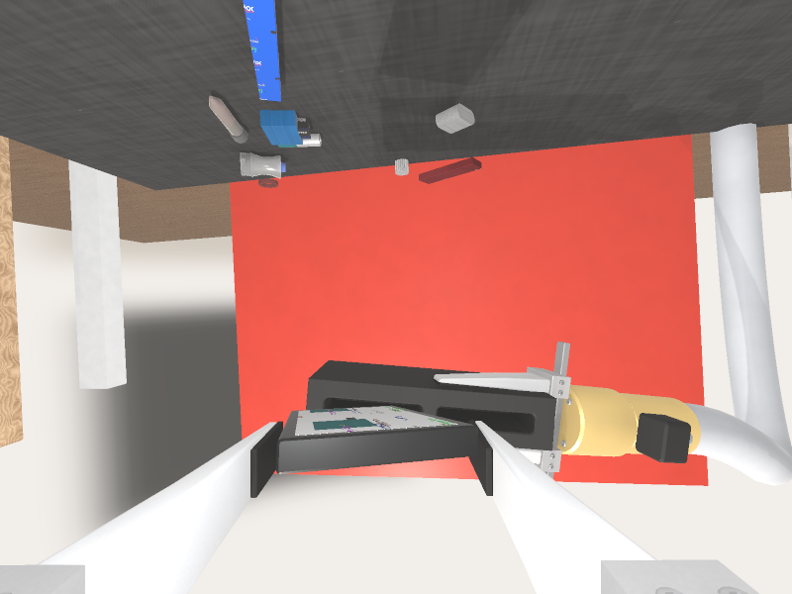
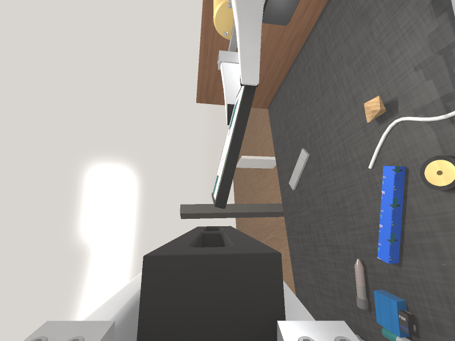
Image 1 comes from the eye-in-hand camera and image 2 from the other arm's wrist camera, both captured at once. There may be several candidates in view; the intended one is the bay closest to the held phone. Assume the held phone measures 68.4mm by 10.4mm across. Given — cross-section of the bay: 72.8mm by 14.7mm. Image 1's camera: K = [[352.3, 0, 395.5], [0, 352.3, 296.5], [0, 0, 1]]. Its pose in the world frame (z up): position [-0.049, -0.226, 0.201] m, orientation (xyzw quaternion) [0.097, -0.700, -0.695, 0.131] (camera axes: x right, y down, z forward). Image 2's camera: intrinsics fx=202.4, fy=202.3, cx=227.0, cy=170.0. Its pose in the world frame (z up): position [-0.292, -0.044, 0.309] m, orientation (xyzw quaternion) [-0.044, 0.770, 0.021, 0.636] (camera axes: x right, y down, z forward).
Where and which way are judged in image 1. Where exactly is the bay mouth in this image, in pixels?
(373,411)

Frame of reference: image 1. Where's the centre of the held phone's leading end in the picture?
(344,416)

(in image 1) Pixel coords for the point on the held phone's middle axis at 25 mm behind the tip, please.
(348,419)

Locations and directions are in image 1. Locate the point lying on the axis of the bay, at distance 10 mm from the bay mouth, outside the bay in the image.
(372,415)

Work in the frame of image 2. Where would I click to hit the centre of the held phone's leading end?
(217,201)

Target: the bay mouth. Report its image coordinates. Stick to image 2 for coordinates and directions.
(213,228)

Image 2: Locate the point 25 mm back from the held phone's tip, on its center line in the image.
(223,178)

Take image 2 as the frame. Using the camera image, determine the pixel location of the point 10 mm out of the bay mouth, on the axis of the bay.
(213,217)

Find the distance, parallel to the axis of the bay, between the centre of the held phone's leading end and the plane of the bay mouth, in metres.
0.0262 m

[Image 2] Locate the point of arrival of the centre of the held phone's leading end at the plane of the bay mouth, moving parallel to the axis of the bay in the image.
(217,227)

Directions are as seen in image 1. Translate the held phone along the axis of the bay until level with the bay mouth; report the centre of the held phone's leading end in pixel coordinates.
(349,404)

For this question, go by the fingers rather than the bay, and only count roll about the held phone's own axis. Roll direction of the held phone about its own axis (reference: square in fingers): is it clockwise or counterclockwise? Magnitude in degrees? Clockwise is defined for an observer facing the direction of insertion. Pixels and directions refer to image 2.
2° counterclockwise

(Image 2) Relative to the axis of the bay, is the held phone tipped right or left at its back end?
Right

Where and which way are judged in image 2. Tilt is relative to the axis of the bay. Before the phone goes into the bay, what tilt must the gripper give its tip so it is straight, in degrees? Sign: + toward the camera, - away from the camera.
+13°

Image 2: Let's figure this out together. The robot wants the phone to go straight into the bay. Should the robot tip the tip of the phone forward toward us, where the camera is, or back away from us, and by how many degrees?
Forward toward us, 13 degrees.

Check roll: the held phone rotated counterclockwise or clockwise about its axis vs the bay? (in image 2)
Counterclockwise

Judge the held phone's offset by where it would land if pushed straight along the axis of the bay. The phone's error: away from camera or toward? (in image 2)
Away from the camera.

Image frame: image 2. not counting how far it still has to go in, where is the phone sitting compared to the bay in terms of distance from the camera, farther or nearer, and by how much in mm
farther, 17.9 mm

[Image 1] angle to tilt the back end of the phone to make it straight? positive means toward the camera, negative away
-17°

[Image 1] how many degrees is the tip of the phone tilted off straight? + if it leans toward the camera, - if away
-17°
